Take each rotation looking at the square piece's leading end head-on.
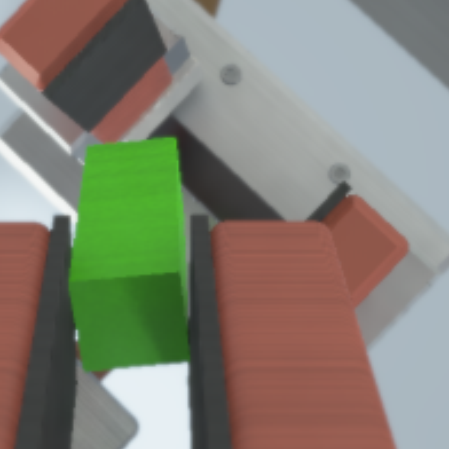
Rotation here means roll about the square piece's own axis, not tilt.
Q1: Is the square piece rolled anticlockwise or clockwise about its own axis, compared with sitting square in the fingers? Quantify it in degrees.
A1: Clockwise, 6°
